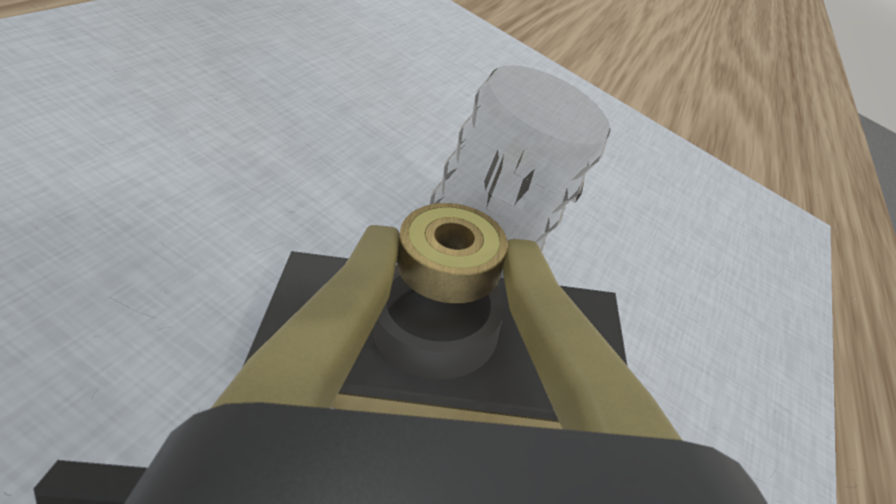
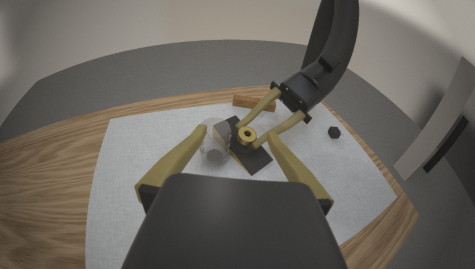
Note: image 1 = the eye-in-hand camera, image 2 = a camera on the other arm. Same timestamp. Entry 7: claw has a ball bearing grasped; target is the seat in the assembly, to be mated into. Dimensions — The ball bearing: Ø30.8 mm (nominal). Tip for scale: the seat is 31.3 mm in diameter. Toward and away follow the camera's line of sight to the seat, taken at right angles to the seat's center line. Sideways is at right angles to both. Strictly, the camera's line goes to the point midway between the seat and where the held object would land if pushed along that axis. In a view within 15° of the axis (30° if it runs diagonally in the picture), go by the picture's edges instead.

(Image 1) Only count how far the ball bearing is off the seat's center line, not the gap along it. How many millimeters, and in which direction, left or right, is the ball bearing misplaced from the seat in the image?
2 mm, right
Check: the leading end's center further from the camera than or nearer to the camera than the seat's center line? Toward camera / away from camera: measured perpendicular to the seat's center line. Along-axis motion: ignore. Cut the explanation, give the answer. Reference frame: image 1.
Further
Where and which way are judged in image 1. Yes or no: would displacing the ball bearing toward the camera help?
Yes
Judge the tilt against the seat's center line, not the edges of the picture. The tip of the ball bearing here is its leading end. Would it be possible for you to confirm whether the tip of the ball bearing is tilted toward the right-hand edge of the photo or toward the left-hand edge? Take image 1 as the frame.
It is tilted toward the left-hand edge.
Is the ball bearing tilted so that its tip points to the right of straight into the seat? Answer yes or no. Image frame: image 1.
no
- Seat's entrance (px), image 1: [438, 300]
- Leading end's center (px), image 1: [448, 264]
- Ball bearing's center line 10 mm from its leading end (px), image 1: [453, 239]
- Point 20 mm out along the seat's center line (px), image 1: [444, 250]
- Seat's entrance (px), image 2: [247, 139]
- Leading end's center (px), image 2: [245, 137]
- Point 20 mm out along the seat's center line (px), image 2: [251, 133]
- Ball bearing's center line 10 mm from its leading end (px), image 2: [247, 134]
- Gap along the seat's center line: 10 mm
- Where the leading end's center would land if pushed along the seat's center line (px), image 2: [244, 140]
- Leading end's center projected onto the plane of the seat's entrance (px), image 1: [445, 287]
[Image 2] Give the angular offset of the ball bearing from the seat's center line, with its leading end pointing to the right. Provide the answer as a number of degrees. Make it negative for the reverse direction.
+2
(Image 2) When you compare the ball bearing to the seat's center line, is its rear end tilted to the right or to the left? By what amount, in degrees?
Left, 2 deg
